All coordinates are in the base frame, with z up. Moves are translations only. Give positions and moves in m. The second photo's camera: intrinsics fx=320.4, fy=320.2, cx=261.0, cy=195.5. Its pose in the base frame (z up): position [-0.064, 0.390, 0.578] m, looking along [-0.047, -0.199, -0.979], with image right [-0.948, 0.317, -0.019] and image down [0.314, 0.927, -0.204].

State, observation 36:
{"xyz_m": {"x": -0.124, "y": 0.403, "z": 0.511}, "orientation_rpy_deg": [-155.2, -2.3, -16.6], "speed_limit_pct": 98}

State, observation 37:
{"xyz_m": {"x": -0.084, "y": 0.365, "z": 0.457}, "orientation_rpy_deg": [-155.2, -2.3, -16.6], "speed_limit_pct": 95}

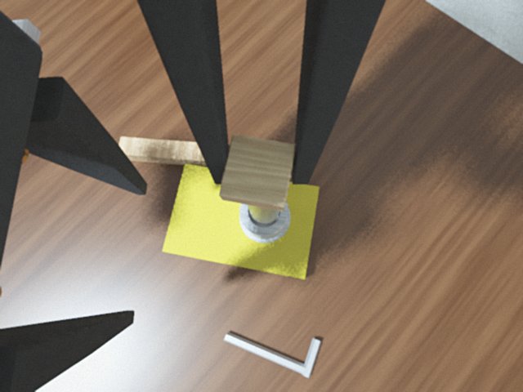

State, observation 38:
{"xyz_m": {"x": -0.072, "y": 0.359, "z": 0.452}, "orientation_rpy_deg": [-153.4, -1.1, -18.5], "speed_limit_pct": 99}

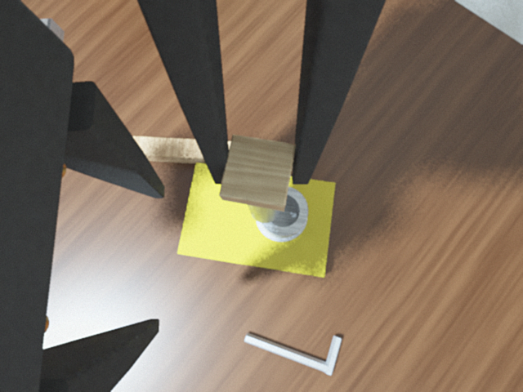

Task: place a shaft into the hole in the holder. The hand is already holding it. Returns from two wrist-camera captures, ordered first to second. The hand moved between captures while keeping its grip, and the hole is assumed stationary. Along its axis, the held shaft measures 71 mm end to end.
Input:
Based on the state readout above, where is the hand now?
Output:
{"x": -0.072, "y": 0.359, "z": 0.452}
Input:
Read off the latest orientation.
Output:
[-153.4, -1.1, -18.5]
